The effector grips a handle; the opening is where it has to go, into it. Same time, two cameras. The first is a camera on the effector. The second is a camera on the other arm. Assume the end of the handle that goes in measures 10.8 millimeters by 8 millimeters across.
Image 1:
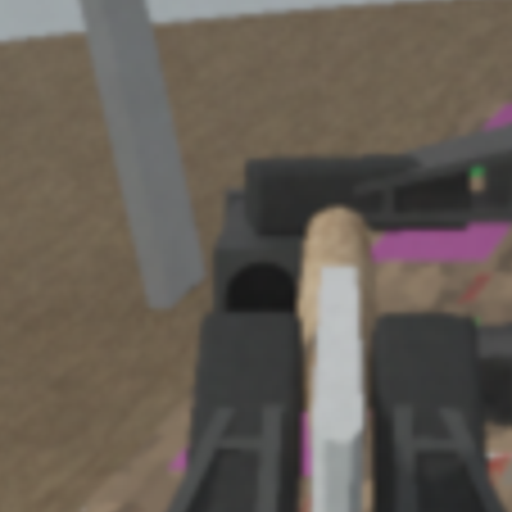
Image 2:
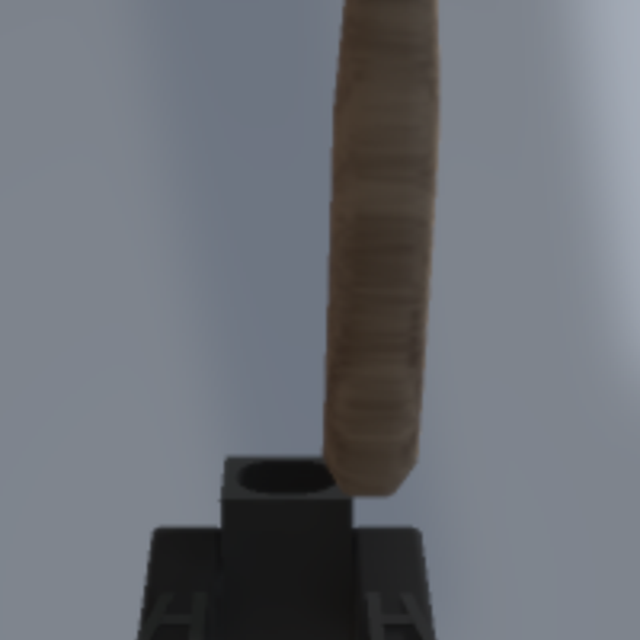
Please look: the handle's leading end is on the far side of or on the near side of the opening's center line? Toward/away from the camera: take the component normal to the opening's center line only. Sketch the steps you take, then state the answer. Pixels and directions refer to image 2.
Image 2: leading end at [368, 488], opening at [287, 476]
Image 1: leading end at [339, 245], opening at [262, 308]
Let g be the gap along the axis, d the offset away from image 2's camera, and s the offset to the right in image 2
s ≈ 9.6 mm
In image 2 it looks -1.3 mm out along the axis: 0.91 g + 0.42 d - 0.02 s = -1.3
In image 1 it looks 7.6 mm across the axis (right is positive): -0.98 d - 0.2 s = 7.6
Solving: g = 3.3 mm, d = -9.7 mm
So: near side

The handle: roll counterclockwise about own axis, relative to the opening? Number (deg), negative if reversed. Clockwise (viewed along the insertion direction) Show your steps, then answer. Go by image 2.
Across its leading end, its midline runs from [340, 487] to [396, 489]
Matched to the opening, that would run from [340, 487] to [396, 489]
So it's rolled about 0°
So: 0

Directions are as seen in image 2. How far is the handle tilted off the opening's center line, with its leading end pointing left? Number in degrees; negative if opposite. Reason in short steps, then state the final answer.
Leading end at [368, 488]
50 mm back along its center line: [389, 39]
If it were straight, that would be at [380, 38]
The difference has a component of 9.0 px right
At about 10.11 px/mm, that's 9.0 / 10.11 = 0.9 mm
Its back end leans asin(0.9 / 50) = 1° that way, so its leading end points left
So: 1

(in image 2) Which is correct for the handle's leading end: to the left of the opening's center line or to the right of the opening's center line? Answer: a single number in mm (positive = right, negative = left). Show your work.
Leading end at [368, 488], opening at [287, 476]
Gap along the axis ≈ 3.2 mm
Pushed straight in, it lands at [367, 513]
Its miss has a component of 81.1 px right
Scale that way ≈ 8.41 px/mm
Offset = 81.1 / 8.41 = 9.6 mm
So: 9.6
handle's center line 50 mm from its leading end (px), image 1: [338, 343]
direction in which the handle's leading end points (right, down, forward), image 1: [0.04, -0.30, 0.95]
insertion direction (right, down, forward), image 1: [0.05, -0.31, 0.95]
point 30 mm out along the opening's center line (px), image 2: [287, 236]
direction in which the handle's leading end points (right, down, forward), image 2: [-0.01, 0.85, 0.53]
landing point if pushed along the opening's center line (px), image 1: [339, 240]

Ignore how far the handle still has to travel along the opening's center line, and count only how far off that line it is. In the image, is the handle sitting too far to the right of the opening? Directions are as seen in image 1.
Yes

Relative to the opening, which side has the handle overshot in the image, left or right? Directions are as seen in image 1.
Right
